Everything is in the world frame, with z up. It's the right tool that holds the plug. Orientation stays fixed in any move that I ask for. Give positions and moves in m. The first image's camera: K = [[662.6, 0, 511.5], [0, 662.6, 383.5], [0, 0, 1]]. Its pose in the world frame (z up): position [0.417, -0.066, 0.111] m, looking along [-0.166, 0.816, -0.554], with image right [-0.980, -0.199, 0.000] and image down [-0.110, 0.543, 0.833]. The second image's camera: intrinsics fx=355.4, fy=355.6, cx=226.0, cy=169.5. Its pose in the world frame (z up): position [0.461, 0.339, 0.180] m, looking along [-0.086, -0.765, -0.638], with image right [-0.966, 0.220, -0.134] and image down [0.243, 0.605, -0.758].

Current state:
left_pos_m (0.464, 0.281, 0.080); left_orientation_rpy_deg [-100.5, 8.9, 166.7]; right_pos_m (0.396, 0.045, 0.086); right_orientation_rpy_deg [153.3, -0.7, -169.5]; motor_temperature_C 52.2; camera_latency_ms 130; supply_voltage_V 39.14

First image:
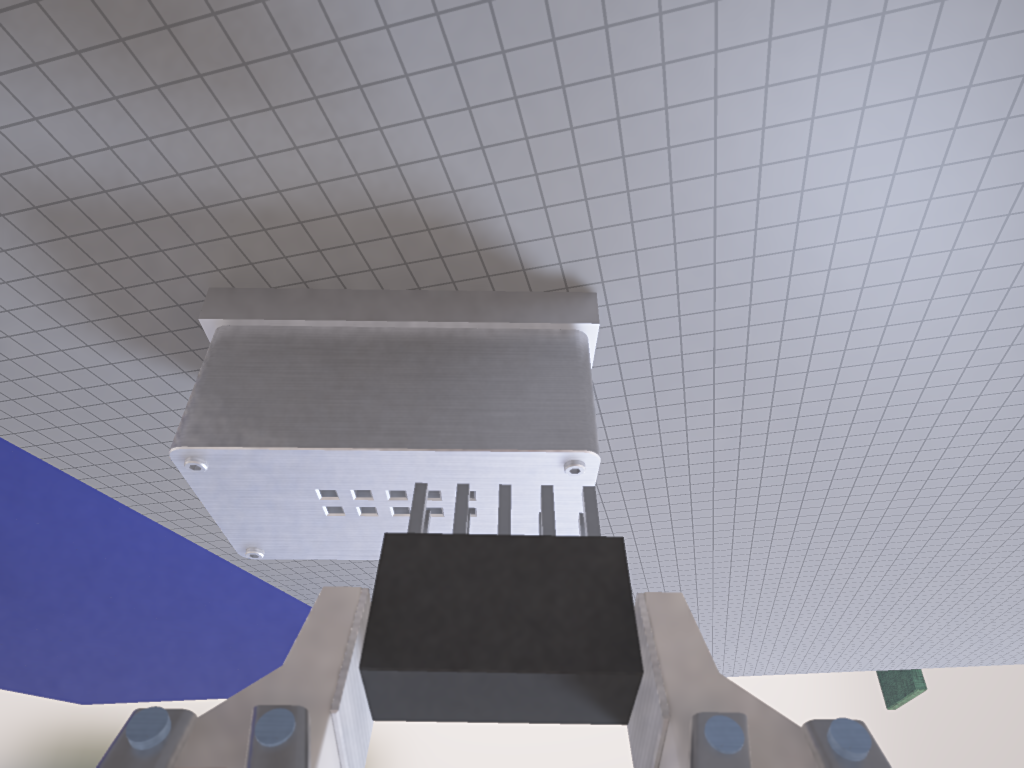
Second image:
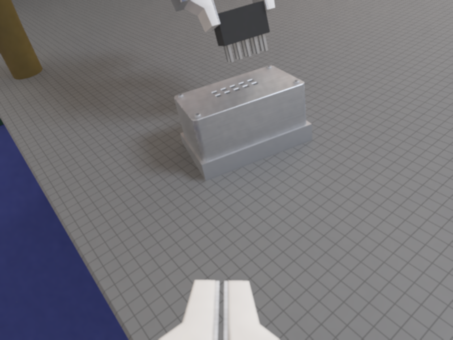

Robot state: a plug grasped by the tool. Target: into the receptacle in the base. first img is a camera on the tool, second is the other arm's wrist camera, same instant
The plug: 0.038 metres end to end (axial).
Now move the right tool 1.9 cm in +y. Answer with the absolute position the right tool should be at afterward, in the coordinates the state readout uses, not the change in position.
(0.396, 0.064, 0.086)
